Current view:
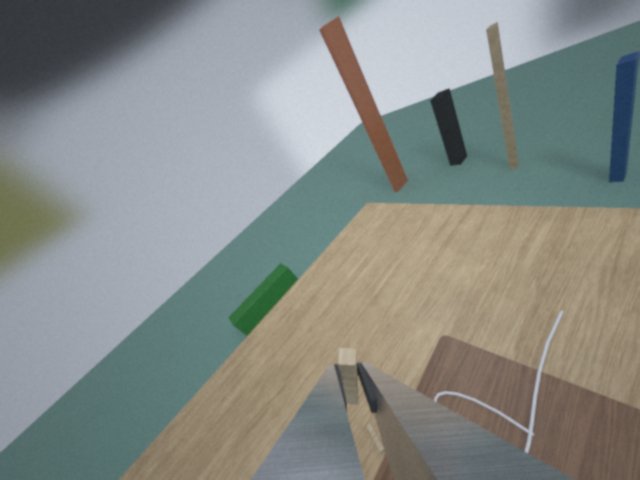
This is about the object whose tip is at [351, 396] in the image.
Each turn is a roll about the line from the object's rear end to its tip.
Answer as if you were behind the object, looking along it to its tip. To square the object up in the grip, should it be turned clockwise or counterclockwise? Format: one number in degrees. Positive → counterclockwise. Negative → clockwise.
+11
